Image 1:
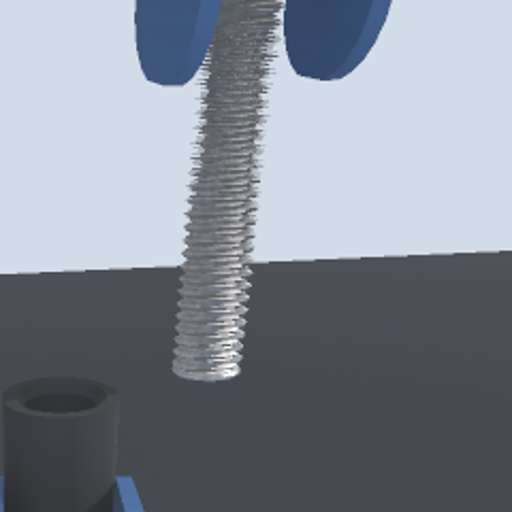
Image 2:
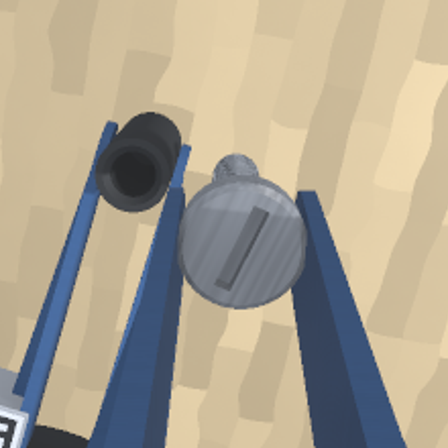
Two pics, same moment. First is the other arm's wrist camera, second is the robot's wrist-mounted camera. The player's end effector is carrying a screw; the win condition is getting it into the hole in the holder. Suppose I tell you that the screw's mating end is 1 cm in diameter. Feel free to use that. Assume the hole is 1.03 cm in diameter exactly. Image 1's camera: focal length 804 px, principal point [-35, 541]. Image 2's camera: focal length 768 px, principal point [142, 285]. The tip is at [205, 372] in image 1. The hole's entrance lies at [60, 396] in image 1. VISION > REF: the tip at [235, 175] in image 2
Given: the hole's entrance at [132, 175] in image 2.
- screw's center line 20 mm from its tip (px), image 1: [220, 228]
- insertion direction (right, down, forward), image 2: [0.11, -0.35, 0.93]
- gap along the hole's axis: 1 mm
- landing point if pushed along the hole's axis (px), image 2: [235, 174]
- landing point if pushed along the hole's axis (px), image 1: [204, 377]

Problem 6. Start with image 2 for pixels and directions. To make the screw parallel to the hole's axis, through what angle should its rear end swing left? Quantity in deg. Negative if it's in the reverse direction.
1

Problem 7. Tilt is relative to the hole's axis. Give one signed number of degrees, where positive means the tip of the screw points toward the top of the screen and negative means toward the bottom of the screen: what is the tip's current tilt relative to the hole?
-2

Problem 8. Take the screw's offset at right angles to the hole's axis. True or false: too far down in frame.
False

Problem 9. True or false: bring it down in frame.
True

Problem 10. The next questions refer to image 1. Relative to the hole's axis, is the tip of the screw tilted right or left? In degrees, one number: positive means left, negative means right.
0
